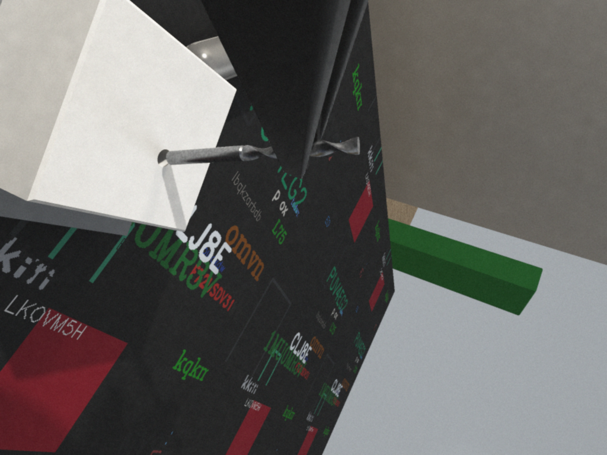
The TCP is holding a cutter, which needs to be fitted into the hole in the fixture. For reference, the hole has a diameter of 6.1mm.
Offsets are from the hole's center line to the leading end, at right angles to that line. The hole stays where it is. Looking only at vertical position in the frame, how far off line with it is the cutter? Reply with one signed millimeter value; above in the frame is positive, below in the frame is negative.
+0.6 mm

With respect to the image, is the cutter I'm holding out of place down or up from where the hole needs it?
up

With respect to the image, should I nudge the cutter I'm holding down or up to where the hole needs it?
down

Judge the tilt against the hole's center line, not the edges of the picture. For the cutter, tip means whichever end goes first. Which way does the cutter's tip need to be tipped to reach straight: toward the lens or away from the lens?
Toward the lens, by 2°.

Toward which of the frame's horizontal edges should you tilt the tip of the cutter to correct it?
Toward the top edge

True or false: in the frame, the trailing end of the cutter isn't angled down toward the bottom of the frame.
True
